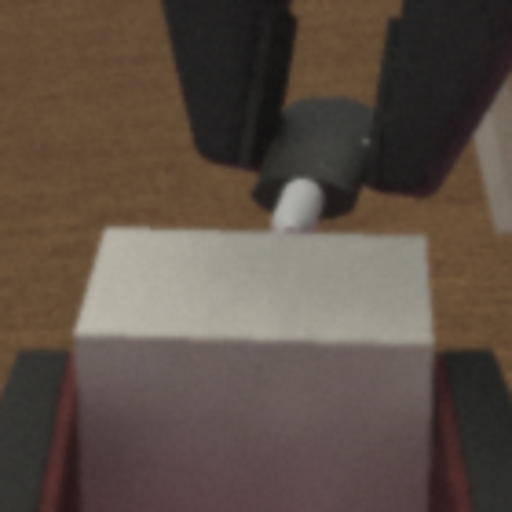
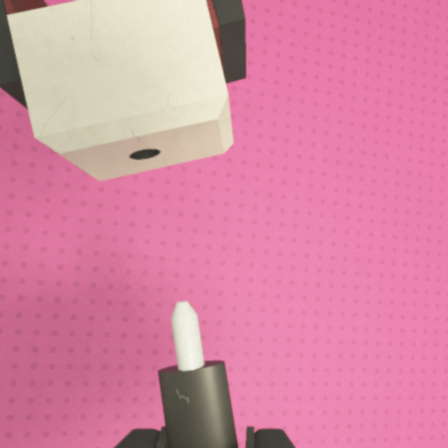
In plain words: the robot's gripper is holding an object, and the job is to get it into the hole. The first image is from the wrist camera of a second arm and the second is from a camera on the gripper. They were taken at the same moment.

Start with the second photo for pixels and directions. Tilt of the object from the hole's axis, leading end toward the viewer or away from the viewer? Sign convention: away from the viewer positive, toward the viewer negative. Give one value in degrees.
-7

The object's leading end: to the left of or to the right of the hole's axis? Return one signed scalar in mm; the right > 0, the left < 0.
0.4

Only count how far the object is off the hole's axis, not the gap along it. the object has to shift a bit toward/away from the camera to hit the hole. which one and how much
toward, 3.6 mm

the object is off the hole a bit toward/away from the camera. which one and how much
away, 3.6 mm

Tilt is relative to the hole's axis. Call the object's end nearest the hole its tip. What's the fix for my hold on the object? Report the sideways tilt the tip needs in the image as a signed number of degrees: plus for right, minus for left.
-4°

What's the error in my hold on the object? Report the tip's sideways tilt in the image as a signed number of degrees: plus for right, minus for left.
4°

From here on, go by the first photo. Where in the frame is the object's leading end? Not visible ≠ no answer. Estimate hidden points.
[289, 235]

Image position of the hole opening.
[278, 329]

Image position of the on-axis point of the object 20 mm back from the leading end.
[311, 176]

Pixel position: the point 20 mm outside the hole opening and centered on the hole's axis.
[286, 231]

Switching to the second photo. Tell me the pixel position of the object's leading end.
[181, 301]

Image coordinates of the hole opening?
[145, 154]

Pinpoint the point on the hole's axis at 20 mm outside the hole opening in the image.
[171, 267]

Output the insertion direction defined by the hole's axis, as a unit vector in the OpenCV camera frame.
[-0.23, -0.97, 0.03]

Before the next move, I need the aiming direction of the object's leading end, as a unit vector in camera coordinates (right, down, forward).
[-0.13, -0.99, -0.09]

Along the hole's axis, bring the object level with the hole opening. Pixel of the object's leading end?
[148, 160]

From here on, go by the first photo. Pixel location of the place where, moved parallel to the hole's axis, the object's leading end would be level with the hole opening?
[279, 363]

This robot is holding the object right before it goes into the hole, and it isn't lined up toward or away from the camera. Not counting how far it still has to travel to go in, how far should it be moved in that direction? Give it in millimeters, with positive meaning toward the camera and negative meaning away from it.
+3.6 mm

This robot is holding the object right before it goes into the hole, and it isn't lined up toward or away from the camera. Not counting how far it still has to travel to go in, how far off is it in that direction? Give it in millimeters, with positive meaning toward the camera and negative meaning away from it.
-3.6 mm

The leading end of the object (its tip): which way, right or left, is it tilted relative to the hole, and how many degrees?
Left, 6°
